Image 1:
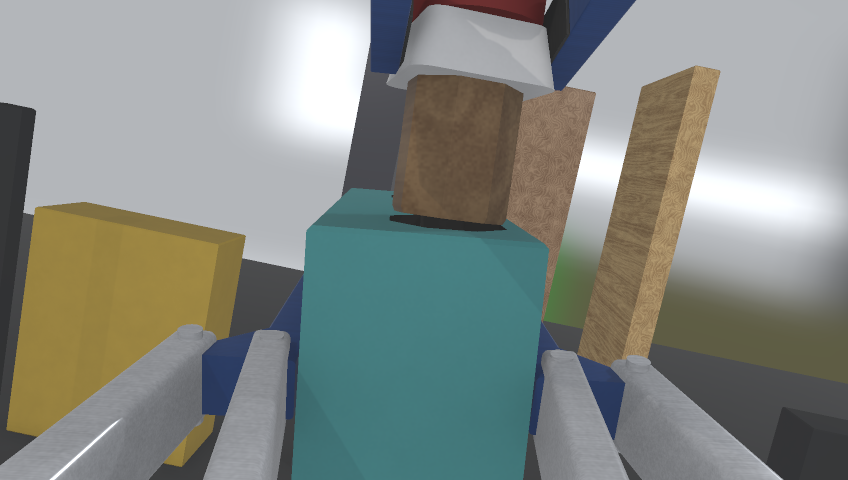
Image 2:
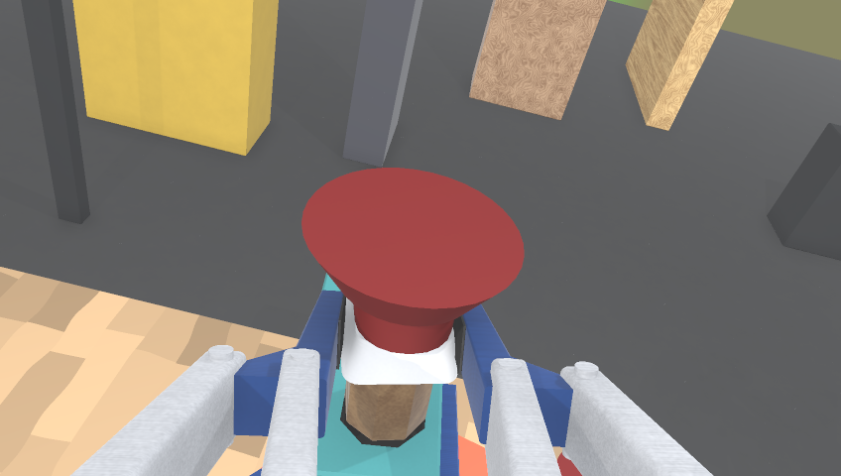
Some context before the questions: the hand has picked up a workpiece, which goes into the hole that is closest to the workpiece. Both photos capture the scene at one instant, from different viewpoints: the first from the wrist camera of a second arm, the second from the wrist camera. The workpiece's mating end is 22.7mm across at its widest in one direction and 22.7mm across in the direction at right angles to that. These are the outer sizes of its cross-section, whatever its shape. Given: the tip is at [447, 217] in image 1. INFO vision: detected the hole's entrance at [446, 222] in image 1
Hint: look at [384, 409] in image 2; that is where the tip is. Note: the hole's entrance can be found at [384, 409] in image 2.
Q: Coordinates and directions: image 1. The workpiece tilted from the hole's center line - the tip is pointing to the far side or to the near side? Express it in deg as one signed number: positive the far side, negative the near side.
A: -4
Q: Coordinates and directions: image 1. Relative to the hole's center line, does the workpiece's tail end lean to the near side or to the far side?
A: Far side
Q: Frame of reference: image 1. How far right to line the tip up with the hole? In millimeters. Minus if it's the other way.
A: -0.1
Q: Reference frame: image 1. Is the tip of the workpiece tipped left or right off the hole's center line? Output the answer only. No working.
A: Left
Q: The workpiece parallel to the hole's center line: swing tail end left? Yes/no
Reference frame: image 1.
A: Yes
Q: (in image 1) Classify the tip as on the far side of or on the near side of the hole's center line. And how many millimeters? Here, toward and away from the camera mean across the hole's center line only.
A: Near side, 0.8 mm
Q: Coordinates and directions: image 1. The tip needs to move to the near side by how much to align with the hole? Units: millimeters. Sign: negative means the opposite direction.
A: -0.8
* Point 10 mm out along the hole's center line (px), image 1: [450, 175]
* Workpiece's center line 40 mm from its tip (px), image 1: [473, 27]
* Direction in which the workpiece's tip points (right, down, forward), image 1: [-0.13, 0.99, 0.06]
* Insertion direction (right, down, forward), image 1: [-0.08, 0.99, 0.14]
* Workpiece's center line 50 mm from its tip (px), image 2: [406, 274]
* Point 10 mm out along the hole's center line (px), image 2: [386, 387]
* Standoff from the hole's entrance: 1.1 mm
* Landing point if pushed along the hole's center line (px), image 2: [384, 411]
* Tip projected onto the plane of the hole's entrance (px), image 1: [447, 222]
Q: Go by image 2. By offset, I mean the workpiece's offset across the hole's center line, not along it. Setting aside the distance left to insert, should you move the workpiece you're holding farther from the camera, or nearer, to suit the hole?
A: Farther
